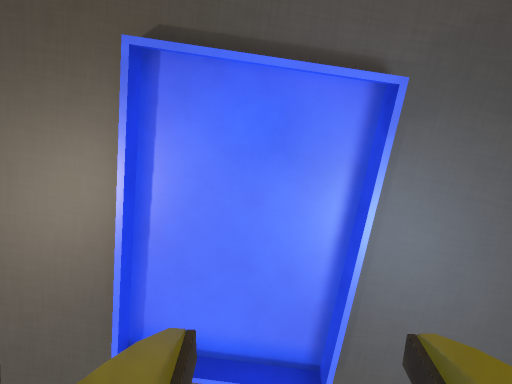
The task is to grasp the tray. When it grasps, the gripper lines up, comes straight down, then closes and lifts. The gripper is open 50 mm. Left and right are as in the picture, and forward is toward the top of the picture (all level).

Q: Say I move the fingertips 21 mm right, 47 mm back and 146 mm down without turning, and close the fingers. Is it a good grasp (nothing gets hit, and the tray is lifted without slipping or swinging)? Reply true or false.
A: false

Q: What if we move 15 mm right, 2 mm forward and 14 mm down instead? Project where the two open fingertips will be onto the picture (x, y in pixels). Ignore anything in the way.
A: [260, 305] and [442, 308]

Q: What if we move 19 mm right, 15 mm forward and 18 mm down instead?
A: [272, 254] and [453, 258]

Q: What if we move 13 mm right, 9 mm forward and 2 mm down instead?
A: [249, 306] and [457, 310]

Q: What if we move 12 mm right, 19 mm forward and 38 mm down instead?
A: [250, 216] and [403, 219]

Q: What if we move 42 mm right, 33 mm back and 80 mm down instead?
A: [317, 288] and [422, 290]

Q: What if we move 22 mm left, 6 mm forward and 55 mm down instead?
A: [162, 232] and [293, 234]

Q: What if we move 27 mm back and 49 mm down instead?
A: [221, 314] and [349, 317]
